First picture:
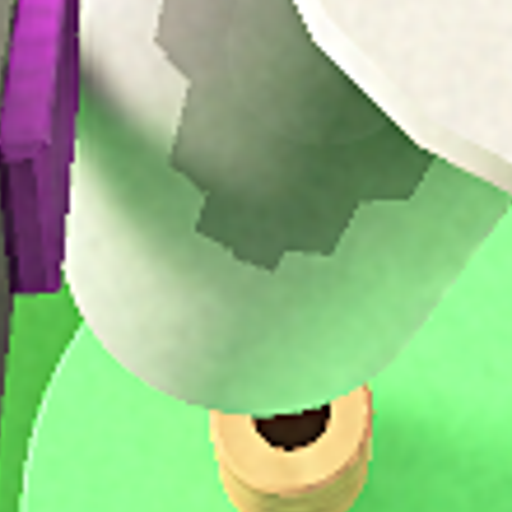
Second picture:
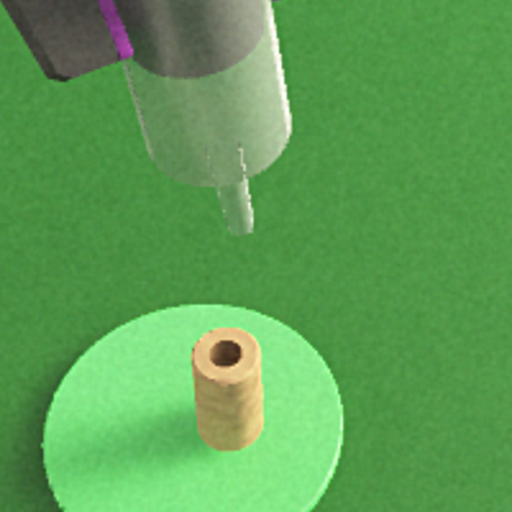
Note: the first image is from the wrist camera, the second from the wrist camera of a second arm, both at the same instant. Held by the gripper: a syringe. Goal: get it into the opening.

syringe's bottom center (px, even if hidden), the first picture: (221, 312)
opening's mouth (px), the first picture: (291, 410)
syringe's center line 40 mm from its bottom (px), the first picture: (322, 56)
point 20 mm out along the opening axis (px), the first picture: (287, 339)
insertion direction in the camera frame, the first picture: [-0.10, 0.38, 0.92]
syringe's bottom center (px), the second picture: (241, 225)
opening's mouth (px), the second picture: (225, 353)
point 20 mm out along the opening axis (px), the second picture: (219, 259)
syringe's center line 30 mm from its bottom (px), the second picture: (201, 56)
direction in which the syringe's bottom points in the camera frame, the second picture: [0.05, 0.69, 0.72]
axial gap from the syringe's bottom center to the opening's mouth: 25.2 mm
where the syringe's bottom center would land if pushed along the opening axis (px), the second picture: (247, 346)
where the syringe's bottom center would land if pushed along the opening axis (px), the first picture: (237, 406)
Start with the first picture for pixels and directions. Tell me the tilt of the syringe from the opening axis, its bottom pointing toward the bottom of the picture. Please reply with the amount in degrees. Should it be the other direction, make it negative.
1
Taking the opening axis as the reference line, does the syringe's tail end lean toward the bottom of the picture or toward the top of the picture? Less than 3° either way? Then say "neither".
neither
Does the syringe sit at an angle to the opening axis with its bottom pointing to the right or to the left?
left
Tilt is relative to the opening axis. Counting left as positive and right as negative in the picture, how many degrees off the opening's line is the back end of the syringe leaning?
-7°
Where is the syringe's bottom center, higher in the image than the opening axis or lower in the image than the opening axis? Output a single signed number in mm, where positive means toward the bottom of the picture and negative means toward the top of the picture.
-0.2
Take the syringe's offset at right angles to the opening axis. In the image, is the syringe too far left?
Yes
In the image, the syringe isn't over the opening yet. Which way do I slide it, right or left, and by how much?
Right, 3.1 mm
